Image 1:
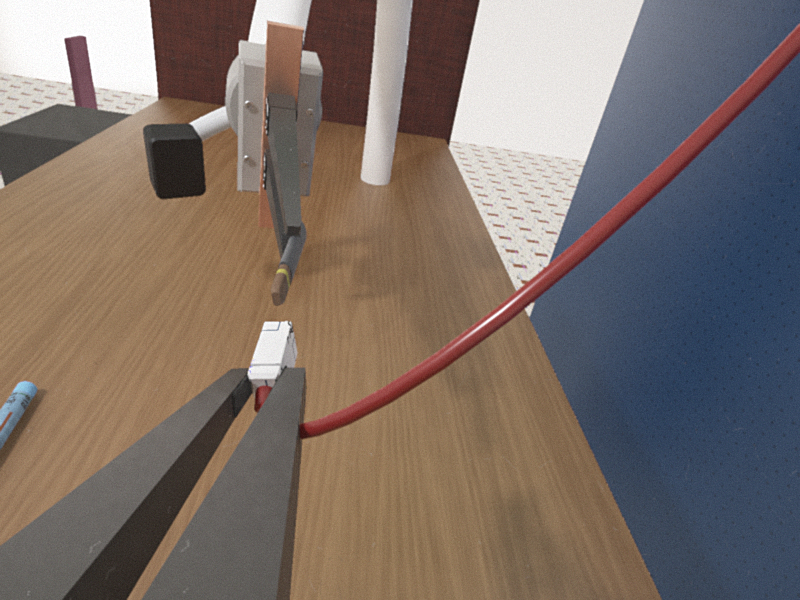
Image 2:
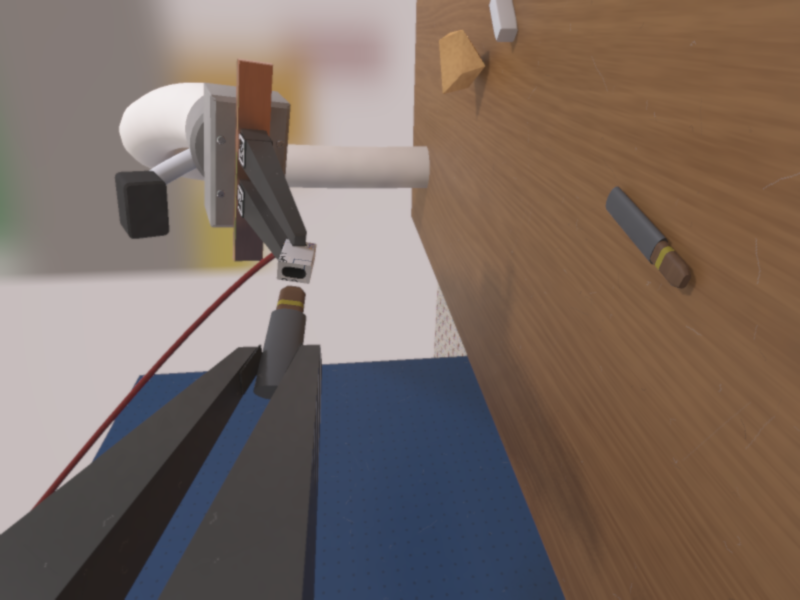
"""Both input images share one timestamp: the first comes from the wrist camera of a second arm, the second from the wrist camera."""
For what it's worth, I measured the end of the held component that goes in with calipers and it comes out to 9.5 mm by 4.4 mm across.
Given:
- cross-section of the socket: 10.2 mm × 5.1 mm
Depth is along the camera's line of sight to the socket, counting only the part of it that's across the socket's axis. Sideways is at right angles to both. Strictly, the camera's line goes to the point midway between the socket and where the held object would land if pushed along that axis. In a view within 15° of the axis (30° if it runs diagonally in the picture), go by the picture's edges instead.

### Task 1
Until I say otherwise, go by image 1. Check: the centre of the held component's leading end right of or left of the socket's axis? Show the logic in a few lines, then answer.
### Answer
Tip at (276, 299), socket at (281, 338)
Gap along the axis ≈ 25.8 mm
Pushed straight in, it lands at (261, 345)
Its miss has a component of 17.0 px left
Scale that way ≈ 3.12 px/mm
Offset = 17.0 / 3.12 = 5.4 mm
Answer: left
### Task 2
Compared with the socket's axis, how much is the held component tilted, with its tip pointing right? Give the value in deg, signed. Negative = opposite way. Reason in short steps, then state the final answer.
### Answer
Tip at (276, 299)
50 mm back along its center line: (298, 238)
If it were straight, that would be at (296, 233)
The difference has a component of 2.6 px right
At about 2.26 px/mm, that's 2.6 / 2.26 = 1.2 mm
Its tail end leans asin(1.2 / 50) = 1° that way, so its tip points left
Answer: -1
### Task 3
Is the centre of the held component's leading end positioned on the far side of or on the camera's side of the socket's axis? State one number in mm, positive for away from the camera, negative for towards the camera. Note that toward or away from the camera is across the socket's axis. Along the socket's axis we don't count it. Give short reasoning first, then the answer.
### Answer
Image 1: tip at (276, 299), socket at (281, 338)
Image 2: tip at (293, 289), socket at (293, 272)
Let g be the gap along the axis, d the offset away from image 1's camera, and s the offset to the right in image 1
s ≈ -5.5 mm
In image 1 it looks 13.6 mm out along the axis: 0.67 g - 0.74 d - 0.02 s = 13.6
In image 2 it looks 1.6 mm across the axis (right is positive): 0.86 d + 0.52 s = 1.6
Solving: g = 25.9 mm, d = 5.2 mm
Answer: 5.2
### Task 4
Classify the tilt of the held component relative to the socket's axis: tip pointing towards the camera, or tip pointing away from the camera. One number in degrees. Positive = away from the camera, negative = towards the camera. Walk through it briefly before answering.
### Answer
Tip at (276, 299)
50 mm back along its center line: (298, 238)
If it were straight, that would be at (296, 233)
The difference has a component of 4.2 px away from the camera
At about 1.89 px/mm, that's 4.2 / 1.89 = 2.2 mm
Its tail end leans asin(2.2 / 50) = 3° that way, so its tip points towards the camera
Answer: -3
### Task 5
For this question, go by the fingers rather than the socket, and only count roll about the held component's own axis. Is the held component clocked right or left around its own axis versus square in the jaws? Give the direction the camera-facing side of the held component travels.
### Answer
left
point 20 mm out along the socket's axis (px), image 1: (291, 302)
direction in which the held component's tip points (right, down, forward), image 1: [0.01, 0.55, -0.83]
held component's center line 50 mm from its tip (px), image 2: (278, 375)
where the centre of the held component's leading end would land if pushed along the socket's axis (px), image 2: (302, 259)
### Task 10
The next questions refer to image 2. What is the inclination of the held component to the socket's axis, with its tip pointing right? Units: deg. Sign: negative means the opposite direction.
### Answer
-3
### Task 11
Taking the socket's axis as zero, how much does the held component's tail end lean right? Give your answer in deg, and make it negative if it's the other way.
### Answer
3
